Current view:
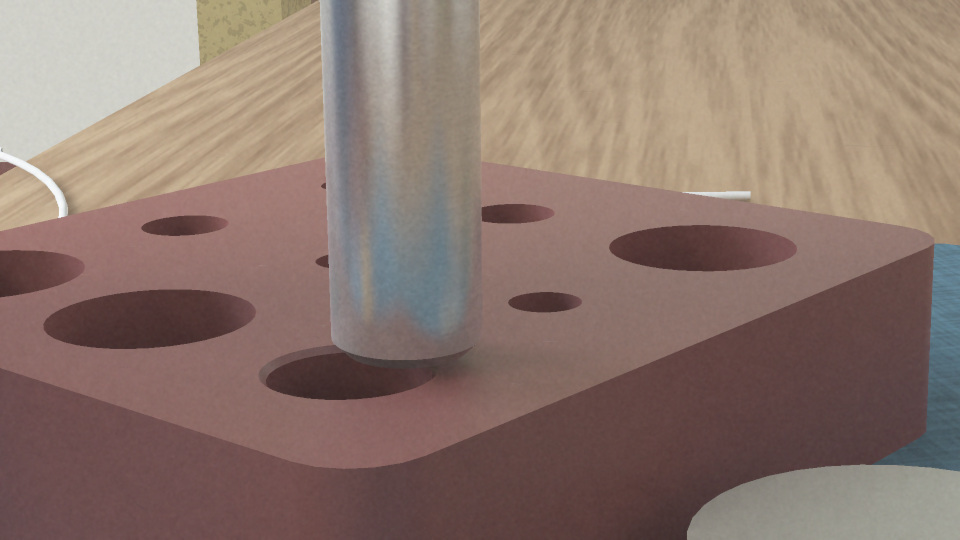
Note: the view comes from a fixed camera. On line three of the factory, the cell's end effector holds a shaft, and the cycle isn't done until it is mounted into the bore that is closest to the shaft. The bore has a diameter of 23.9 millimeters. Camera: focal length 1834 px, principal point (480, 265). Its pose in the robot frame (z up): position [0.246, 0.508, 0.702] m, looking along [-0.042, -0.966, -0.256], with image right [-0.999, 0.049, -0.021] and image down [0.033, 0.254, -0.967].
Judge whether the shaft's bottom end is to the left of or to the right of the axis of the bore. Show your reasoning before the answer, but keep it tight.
Bottom at (407, 347), bore at (348, 370)
Gap along the axis ≈ 2.0 mm
Pushed straight in, it lands at (407, 360)
Its miss has a component of 59.1 px to the right
Scale that way ≈ 6.93 px/mm
Offset = 59.1 / 6.93 = 8.5 mm
=> Right
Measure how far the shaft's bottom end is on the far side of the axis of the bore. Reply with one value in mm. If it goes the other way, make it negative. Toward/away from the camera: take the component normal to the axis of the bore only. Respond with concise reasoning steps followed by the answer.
Bottom at (407, 347), bore at (348, 370)
Gap along the axis ≈ 2.0 mm
Pushed straight in, it lands at (407, 360)
Its miss has a component of 7.2 px further from the camera
Scale that way ≈ 2.12 px/mm
Offset = 7.2 / 2.12 = 3.4 mm
=> 3.4
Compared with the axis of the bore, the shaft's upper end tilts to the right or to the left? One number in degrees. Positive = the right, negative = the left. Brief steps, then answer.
Bottom at (407, 347)
30 mm back along its center line: (402, 145)
If it were straight, that would be at (400, 144)
The difference has a component of 2.1 px to the right
At about 7.11 px/mm, that's 2.1 / 7.11 = 0.3 mm
Its upper end leans asin(0.3 / 30) = 1° that way, so its bottom points to the left
=> 1
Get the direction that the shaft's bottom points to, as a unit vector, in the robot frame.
[0.01, -0.04, -1.00]
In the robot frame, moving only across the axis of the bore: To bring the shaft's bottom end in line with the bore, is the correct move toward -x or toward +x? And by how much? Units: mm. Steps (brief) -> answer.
Move to the right ≈ -8.5 mm, along [-1.00, -0.02, 0.00]
Move further from the camera ≈ -3.4 mm, along [0.02, -1.00, 0.00]
x: -8.5 × -1.0 + -3.4 × 0.02 = 8.4 mm
=> +x, 8.4 mm
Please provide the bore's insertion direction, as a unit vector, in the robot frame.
[0.00, 0.00, -1.00]
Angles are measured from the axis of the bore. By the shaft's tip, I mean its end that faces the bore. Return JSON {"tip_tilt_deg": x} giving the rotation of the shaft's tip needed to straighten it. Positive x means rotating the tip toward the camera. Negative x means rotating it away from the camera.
{"tip_tilt_deg": 2}
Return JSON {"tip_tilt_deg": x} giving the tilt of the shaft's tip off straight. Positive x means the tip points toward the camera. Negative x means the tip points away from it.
{"tip_tilt_deg": -2}
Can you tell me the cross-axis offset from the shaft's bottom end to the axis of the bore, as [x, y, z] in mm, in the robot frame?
[8.5, 3.5, 0.0]
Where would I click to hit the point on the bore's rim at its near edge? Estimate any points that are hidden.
(348, 397)
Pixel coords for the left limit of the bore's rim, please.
(265, 373)
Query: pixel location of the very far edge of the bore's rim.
(349, 345)
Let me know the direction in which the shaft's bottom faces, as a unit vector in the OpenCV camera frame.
[0.01, 0.96, 0.29]
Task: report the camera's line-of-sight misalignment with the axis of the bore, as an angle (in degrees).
72°
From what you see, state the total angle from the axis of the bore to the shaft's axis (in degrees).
2°
